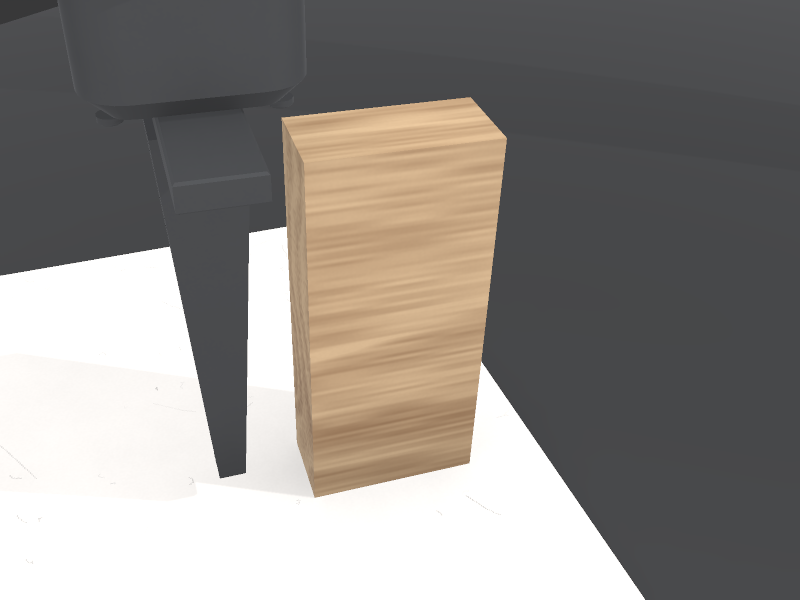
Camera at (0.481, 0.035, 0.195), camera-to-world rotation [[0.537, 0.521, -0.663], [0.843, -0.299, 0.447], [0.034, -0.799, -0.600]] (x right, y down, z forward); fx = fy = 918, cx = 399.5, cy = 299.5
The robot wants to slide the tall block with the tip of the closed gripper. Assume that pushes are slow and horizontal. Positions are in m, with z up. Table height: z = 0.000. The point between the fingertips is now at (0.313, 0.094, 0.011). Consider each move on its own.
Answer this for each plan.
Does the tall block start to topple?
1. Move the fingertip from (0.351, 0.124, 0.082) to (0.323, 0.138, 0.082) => Yes
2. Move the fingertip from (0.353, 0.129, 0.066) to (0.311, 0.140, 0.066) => Yes
